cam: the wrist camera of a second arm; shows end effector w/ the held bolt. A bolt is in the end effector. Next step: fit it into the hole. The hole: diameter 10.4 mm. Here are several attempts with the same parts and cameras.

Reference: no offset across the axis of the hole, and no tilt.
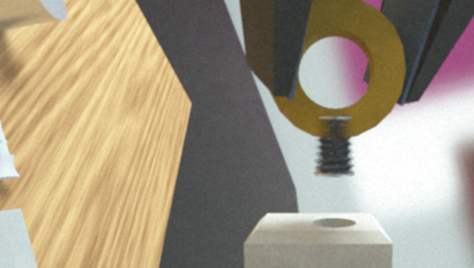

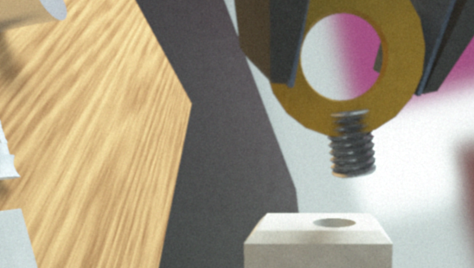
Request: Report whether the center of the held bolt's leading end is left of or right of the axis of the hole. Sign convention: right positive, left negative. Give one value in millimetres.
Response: 4
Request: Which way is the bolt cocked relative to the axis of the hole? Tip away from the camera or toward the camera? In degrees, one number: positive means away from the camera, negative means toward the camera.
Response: 10.1
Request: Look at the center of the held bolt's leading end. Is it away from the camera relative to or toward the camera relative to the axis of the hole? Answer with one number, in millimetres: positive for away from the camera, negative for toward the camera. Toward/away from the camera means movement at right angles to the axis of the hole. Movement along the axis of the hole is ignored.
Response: -7
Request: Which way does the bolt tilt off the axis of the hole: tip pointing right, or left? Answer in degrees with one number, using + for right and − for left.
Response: 6.3
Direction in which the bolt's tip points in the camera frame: [0.12, 0.95, 0.30]

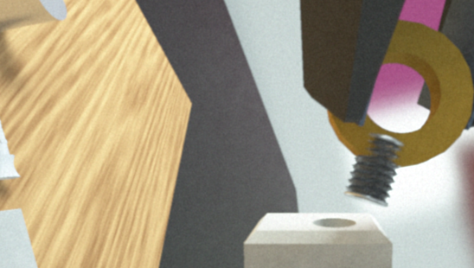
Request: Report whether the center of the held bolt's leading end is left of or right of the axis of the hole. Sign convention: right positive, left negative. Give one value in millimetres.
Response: 7
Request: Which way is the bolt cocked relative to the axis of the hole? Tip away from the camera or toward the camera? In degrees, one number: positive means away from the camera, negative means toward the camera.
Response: -12.9
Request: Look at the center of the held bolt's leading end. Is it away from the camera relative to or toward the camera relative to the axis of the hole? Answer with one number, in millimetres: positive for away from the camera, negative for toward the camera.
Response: -9
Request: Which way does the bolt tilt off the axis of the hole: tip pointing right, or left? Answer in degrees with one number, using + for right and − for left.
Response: -16.4
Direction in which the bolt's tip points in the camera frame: [-0.30, 0.95, -0.06]

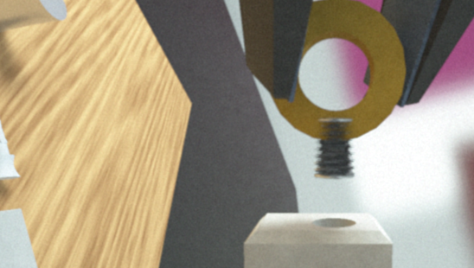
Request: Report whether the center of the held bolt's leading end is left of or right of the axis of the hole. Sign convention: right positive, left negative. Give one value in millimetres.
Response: 0
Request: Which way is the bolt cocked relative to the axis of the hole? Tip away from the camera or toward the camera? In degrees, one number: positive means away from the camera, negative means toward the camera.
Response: 0.2
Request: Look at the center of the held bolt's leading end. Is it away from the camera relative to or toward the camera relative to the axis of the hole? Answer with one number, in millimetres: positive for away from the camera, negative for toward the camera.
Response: 0
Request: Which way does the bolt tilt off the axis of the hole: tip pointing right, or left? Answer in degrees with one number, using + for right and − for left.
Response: -0.1
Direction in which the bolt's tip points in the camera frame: [0.00, 0.99, 0.14]

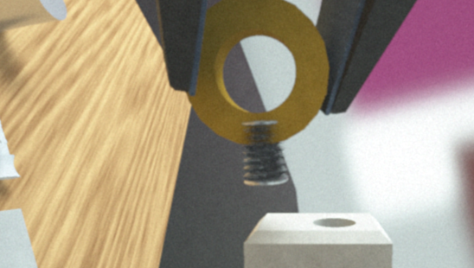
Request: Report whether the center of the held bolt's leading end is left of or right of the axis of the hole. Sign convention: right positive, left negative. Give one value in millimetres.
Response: -15
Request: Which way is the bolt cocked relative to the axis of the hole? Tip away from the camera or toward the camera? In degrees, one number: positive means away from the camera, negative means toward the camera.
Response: 1.4
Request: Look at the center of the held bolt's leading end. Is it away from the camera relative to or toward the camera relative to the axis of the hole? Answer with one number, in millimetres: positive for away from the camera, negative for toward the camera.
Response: -3
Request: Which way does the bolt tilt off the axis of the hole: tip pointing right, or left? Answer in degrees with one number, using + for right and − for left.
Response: 3.3
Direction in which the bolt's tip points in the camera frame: [0.06, 0.98, 0.17]

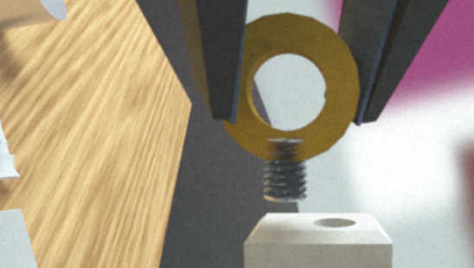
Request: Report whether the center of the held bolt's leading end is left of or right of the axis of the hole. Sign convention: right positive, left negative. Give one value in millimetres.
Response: -11
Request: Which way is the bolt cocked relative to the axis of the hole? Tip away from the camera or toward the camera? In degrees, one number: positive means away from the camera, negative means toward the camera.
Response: 0.3
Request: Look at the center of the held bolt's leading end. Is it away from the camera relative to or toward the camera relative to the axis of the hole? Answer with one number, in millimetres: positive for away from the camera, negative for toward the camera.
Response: -4
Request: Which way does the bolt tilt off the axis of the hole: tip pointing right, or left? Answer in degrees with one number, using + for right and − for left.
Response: -1.7
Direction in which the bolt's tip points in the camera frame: [-0.03, 0.99, 0.14]

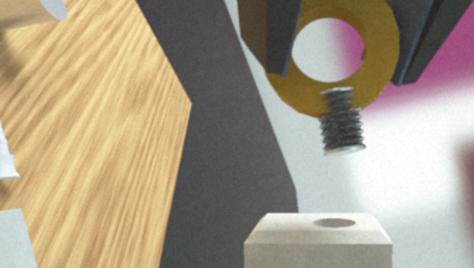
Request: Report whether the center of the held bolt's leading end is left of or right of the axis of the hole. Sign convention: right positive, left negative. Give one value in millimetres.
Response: 2
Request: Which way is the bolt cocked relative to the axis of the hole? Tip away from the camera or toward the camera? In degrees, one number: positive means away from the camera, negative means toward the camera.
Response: -8.4
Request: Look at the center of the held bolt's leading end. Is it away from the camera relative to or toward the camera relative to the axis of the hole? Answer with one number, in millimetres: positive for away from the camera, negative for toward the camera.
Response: -4
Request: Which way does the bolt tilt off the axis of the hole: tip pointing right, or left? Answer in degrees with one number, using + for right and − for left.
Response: 9.6
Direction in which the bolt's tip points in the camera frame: [0.16, 0.99, -0.02]

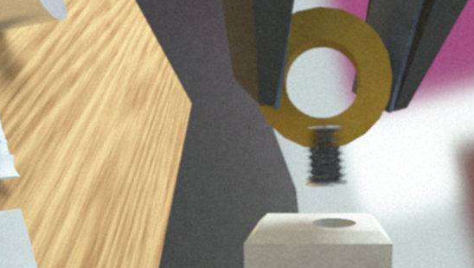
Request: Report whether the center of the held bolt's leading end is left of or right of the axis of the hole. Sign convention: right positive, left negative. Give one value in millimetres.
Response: -2
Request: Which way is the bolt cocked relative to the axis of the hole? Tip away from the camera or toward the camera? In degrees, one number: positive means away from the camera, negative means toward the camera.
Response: -2.4
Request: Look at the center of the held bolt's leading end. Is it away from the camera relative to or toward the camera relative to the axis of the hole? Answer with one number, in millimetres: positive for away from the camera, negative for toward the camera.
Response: -1
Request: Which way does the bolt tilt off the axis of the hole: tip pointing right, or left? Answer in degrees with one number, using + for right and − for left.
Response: 2.5
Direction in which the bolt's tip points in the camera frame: [0.04, 0.99, 0.10]
